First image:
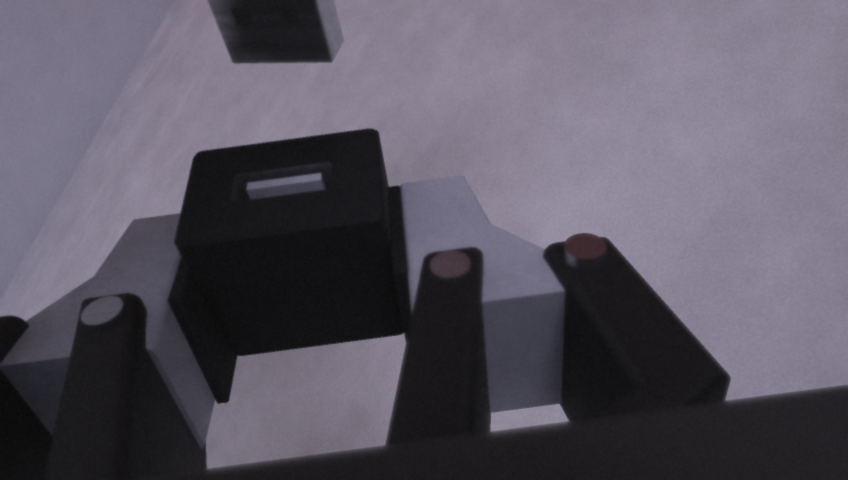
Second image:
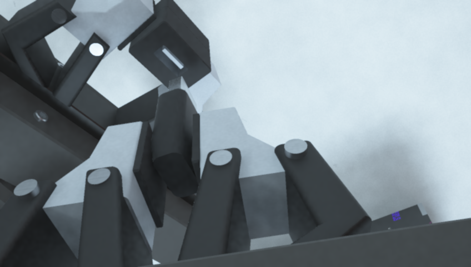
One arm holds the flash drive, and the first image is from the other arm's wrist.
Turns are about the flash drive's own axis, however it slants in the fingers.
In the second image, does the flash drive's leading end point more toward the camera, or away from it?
Away
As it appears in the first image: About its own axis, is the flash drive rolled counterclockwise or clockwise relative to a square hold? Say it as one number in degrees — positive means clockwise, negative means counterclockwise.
-12
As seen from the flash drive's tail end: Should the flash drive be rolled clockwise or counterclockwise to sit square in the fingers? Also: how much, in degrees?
Clockwise, 12°
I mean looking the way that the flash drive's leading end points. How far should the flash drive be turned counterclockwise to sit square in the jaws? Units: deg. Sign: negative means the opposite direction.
-12
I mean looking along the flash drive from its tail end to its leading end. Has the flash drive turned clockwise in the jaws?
No
